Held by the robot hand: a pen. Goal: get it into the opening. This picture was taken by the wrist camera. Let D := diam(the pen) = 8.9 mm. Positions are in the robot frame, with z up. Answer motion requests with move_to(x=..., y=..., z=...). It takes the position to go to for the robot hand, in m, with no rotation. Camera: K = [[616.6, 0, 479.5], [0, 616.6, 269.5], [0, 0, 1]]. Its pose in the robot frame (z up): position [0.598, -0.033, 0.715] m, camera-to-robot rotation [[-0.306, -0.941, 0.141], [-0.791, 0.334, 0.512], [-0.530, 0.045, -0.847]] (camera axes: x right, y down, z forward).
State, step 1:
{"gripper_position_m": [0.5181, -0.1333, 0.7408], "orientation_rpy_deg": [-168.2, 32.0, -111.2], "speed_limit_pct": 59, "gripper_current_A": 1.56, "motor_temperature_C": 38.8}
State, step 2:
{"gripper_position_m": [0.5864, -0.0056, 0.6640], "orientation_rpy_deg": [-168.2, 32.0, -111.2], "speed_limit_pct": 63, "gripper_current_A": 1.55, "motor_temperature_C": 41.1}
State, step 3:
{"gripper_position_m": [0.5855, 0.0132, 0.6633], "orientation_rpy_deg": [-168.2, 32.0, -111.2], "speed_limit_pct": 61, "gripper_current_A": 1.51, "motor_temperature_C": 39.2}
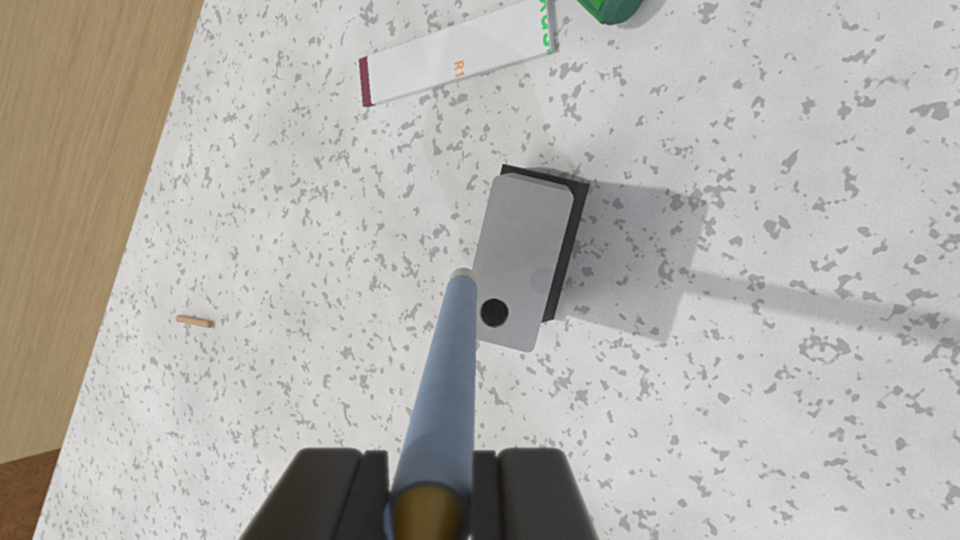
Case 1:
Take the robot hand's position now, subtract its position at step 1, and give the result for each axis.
[0.0674, 0.1465, -0.0775]
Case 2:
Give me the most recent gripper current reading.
1.51 A
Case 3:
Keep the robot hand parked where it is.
move_to(x=0.5855, y=0.0132, z=0.6633)
